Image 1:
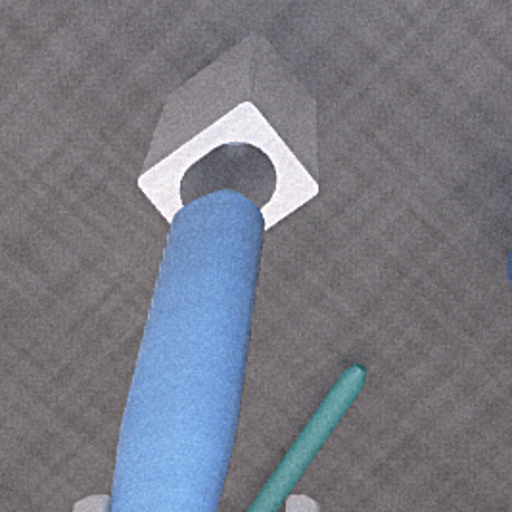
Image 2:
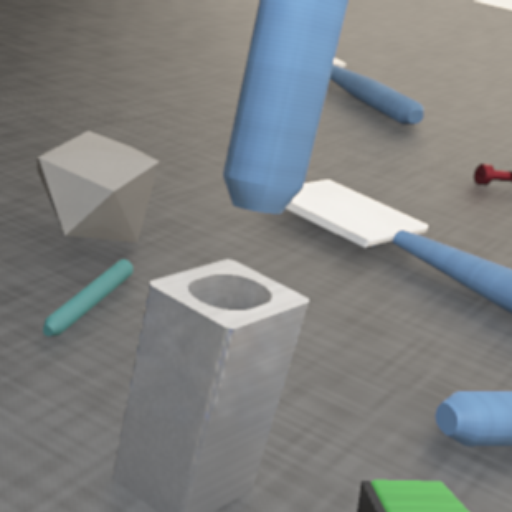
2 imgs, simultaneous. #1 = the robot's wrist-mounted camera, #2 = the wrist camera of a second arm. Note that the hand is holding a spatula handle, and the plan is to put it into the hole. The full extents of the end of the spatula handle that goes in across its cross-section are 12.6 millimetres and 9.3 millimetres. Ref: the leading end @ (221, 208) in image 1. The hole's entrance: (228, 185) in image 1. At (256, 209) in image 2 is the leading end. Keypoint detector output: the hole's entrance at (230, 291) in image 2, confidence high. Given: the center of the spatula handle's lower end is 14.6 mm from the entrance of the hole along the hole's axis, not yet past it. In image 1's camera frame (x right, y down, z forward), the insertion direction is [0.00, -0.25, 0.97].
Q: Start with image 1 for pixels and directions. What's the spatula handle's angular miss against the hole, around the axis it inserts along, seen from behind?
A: 14 degrees clockwise

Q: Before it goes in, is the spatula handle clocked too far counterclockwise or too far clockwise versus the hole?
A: clockwise

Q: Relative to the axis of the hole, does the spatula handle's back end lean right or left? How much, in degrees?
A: 1° left

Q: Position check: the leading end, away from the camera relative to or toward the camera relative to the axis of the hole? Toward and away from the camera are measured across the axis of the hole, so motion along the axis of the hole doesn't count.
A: Toward

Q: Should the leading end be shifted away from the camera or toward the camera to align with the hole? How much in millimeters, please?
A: 2.6 mm away

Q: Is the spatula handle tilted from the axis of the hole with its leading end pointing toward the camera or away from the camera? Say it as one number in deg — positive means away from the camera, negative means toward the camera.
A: -13

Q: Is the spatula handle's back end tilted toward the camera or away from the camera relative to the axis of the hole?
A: Away
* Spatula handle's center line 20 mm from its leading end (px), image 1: (201, 309)
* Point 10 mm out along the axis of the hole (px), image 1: (223, 213)
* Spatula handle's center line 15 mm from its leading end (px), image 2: (281, 102)
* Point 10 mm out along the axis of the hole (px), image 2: (245, 231)
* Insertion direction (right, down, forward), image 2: [-0.14, 0.82, 0.56]
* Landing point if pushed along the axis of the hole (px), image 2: (234, 299)
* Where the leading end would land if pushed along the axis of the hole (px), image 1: (228, 168)

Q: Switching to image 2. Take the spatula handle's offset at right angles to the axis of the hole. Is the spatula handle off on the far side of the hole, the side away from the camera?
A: No

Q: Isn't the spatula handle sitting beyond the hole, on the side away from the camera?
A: No

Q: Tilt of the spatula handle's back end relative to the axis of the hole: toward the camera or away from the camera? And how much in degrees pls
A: 13° away

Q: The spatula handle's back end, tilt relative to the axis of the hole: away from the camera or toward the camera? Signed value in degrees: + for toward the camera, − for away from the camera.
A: -13
